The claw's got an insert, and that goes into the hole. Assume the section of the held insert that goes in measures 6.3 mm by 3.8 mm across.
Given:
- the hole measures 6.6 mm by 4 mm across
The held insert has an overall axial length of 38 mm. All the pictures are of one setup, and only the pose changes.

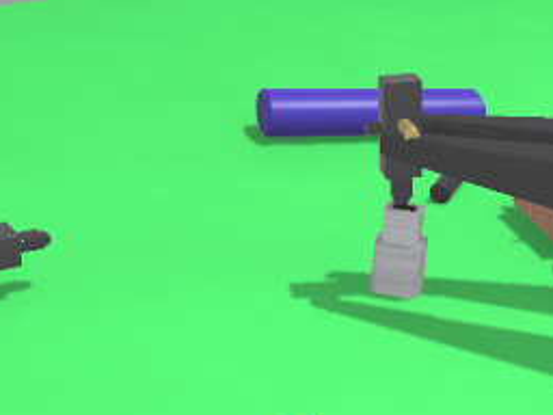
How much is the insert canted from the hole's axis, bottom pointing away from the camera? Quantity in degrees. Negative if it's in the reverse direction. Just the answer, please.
1
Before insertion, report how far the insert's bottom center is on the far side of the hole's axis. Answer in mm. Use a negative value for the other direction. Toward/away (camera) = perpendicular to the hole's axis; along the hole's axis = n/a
2
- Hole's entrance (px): (404, 207)
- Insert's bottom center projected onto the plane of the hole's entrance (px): (401, 204)

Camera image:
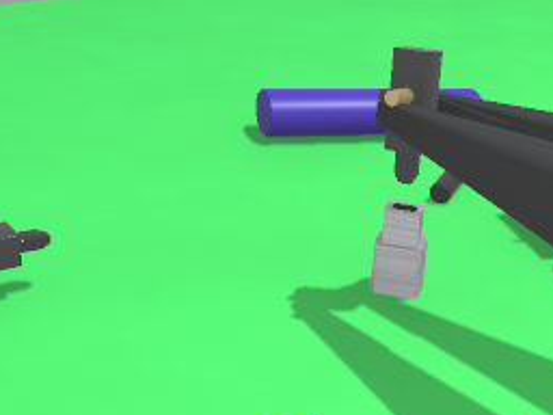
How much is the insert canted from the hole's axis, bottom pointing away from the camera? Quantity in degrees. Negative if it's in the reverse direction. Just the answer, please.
-7
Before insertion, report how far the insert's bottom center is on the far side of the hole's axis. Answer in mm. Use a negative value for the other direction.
-6
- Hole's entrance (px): (404, 207)
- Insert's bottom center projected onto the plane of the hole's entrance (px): (402, 215)

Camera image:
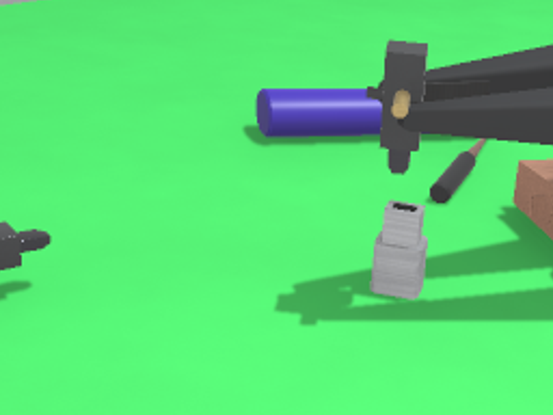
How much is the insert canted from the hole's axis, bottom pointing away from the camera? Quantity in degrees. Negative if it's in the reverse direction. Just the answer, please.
8
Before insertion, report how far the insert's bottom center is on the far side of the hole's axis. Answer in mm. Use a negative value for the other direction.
-1
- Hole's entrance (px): (404, 207)
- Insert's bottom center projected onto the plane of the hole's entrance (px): (394, 208)

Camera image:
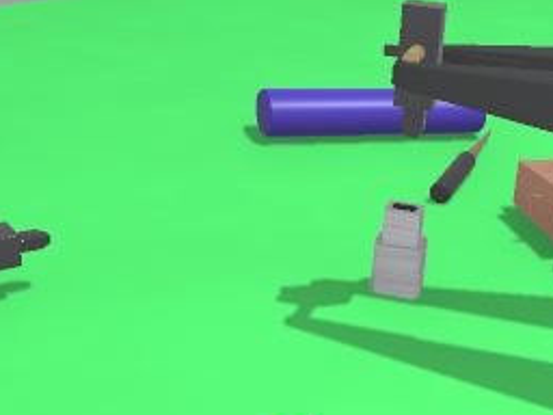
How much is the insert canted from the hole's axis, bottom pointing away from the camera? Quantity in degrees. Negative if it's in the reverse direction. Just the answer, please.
0
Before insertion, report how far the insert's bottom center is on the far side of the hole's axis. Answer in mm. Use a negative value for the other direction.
0
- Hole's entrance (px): (404, 207)
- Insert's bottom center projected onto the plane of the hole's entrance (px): (404, 207)

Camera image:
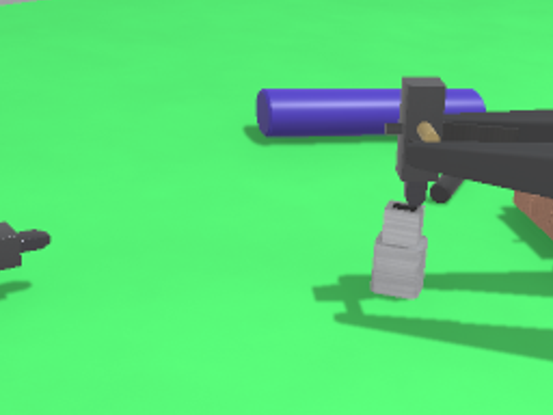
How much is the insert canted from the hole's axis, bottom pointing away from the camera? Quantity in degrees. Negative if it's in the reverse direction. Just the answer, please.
2
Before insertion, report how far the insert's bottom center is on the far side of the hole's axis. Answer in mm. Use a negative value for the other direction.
2
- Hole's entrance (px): (404, 207)
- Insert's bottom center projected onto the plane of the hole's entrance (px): (414, 206)

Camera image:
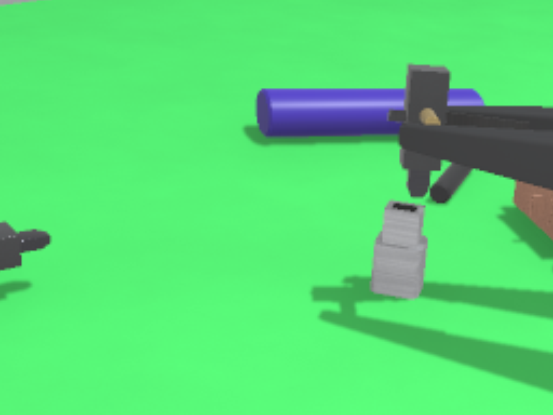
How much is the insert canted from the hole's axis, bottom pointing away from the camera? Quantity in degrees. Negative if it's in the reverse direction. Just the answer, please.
-3
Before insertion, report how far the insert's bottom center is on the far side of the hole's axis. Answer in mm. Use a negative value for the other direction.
-1
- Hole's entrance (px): (404, 207)
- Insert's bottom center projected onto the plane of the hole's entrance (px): (415, 209)

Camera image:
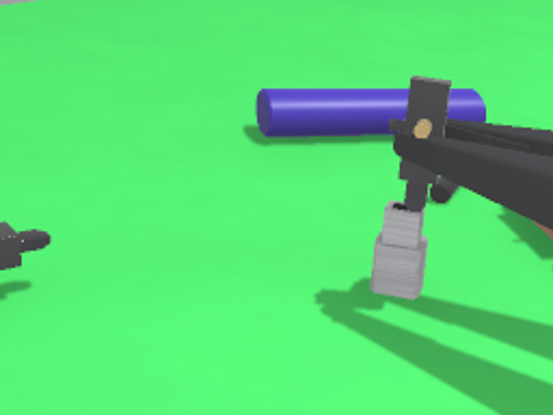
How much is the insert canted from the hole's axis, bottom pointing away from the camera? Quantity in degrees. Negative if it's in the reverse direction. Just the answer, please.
-7
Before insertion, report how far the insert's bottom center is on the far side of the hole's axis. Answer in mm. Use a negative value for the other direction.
-7
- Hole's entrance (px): (404, 207)
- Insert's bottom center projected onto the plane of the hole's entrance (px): (413, 216)

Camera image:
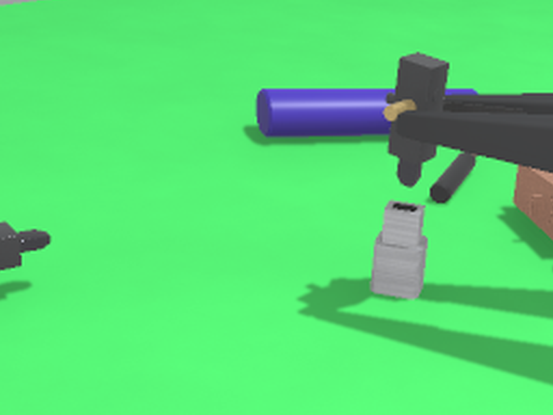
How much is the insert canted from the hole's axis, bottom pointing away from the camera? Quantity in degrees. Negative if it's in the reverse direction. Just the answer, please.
4
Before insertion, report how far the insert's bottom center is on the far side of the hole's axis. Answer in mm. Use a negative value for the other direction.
0
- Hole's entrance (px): (404, 207)
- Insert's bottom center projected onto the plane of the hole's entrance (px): (405, 207)
